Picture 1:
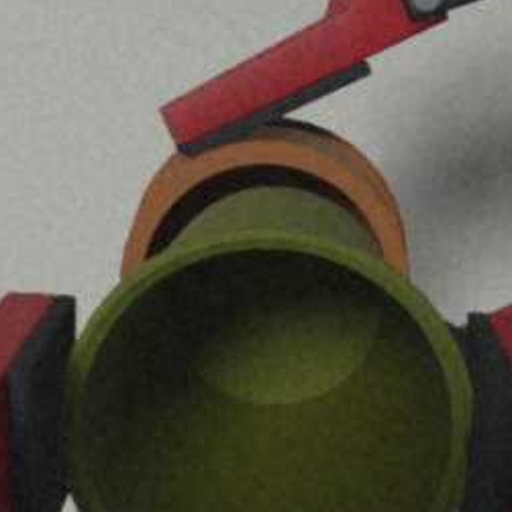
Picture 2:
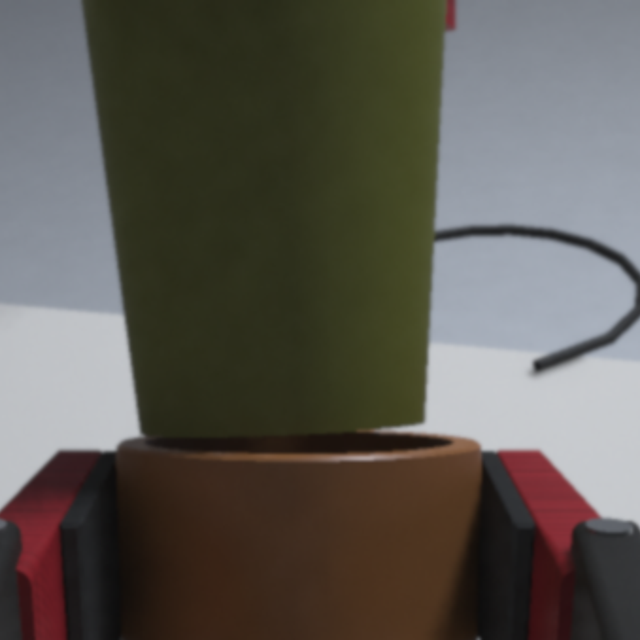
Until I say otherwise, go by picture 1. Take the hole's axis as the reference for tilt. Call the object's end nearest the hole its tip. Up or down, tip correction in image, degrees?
Down 2°

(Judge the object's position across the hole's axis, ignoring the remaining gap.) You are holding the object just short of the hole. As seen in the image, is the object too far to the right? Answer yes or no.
Yes

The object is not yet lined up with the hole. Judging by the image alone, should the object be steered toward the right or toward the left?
Toward the left

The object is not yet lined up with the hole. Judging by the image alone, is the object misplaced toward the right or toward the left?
Toward the right

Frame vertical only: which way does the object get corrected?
Toward the top

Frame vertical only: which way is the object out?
Toward the bottom

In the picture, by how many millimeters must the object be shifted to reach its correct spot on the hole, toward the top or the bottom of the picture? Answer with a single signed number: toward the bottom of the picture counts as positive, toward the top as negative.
-1.5 mm
